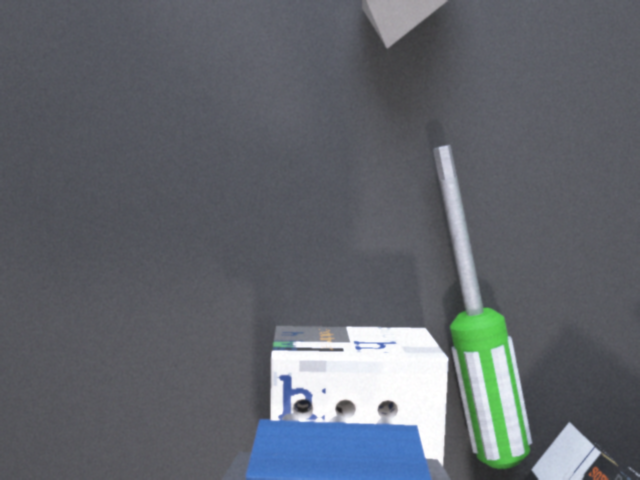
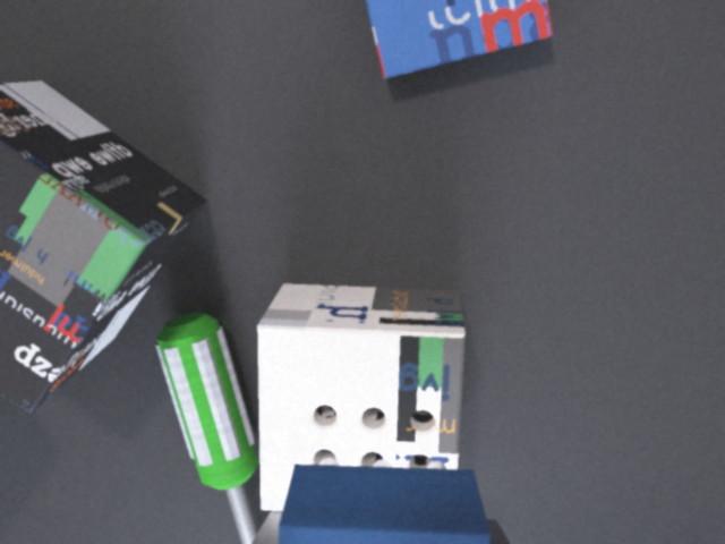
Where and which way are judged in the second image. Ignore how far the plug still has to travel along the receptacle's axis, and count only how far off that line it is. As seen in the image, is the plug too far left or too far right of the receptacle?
Too far right
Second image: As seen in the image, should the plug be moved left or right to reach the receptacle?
Left
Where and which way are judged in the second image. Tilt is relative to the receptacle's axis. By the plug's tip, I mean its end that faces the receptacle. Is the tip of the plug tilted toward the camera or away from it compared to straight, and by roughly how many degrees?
Away from the camera, 5°
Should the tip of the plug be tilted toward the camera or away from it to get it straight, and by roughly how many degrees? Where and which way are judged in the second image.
Toward the camera, 5°
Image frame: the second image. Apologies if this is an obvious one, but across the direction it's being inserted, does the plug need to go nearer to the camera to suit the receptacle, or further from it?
nearer
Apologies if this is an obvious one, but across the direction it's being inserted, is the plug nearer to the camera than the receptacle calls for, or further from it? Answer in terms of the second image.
further
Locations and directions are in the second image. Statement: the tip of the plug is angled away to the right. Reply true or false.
false
